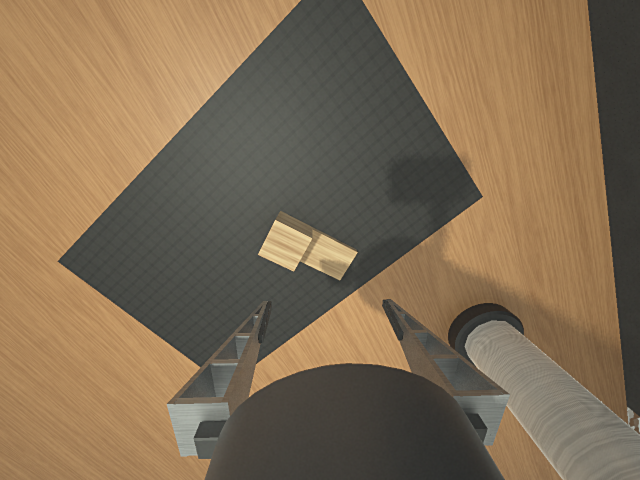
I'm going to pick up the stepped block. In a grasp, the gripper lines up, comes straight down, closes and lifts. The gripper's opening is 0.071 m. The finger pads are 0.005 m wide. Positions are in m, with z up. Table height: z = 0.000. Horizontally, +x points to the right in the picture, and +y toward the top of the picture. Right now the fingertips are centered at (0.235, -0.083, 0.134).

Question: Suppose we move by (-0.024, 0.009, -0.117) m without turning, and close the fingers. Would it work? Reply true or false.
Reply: true

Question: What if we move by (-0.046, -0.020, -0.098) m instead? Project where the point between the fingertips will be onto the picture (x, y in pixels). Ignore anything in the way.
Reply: (277, 266)

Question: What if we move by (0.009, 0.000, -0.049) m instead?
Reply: (334, 269)

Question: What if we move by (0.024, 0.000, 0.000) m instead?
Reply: (364, 303)

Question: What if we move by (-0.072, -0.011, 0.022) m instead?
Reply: (202, 344)
